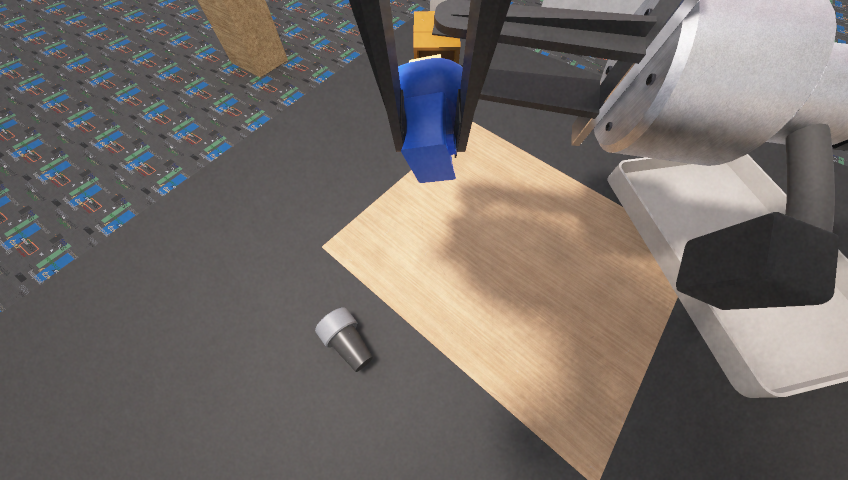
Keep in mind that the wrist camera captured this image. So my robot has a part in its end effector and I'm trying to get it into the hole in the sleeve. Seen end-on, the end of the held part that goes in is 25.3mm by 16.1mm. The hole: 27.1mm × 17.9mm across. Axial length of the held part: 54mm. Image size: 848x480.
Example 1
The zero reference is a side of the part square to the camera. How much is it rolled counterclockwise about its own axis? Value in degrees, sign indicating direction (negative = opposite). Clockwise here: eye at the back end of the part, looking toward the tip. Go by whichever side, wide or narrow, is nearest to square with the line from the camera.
13

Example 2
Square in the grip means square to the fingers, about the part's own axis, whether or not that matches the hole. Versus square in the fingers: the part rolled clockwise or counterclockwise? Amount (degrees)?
13° counterclockwise

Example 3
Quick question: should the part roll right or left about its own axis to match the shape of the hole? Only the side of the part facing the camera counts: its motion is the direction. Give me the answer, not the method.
right

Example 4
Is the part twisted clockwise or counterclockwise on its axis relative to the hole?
counterclockwise

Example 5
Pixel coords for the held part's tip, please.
(430, 75)

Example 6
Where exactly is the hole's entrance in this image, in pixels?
(436, 73)

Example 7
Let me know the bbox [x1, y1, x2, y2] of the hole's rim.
[418, 51, 455, 92]

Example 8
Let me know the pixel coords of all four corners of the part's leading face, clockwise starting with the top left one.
(410, 60), (440, 54), (448, 90), (422, 94)

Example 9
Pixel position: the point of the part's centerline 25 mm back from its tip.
(430, 115)

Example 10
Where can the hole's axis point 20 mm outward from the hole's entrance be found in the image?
(436, 105)

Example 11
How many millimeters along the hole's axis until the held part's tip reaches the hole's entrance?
1.3 mm

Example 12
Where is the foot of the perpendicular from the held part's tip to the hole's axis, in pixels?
(436, 75)

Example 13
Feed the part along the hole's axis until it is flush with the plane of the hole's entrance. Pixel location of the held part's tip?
(430, 73)
